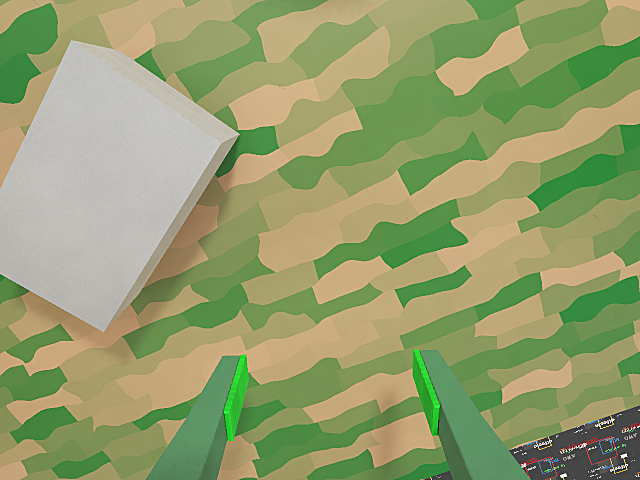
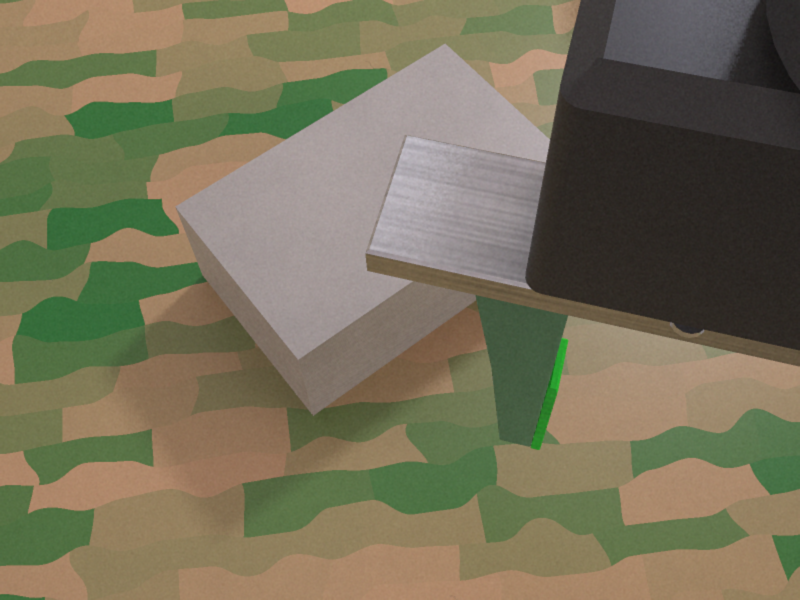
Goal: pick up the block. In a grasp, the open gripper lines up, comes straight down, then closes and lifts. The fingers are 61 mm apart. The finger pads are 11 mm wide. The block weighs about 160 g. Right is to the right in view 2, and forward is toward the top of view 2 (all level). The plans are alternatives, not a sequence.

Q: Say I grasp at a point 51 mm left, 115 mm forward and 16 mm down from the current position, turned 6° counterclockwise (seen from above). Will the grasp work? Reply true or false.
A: false

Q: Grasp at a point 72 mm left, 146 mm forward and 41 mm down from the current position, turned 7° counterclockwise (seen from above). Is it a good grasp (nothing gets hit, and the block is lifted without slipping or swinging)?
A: No.
